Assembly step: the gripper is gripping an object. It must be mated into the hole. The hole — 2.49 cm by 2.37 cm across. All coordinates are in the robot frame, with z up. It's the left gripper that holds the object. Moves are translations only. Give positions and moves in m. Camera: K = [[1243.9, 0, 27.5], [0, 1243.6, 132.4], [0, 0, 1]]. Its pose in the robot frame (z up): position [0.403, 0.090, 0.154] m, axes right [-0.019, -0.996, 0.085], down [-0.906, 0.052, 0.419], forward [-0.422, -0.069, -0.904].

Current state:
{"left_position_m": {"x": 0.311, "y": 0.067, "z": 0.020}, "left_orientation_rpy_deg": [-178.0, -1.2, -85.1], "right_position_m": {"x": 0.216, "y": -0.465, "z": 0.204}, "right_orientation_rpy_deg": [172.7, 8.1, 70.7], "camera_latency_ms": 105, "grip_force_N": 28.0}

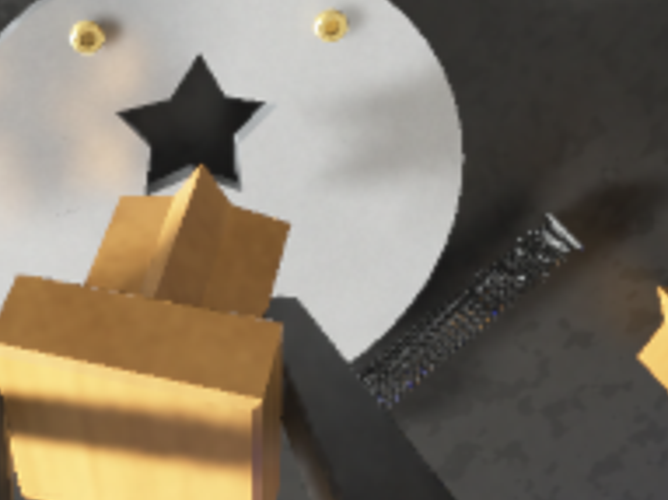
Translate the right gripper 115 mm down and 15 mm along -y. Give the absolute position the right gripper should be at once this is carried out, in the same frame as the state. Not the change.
{"x": 0.216, "y": -0.480, "z": 0.089}

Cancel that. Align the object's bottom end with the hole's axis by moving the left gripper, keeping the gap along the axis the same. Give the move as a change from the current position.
{"x": 0.006, "y": -0.002, "z": 0.000}
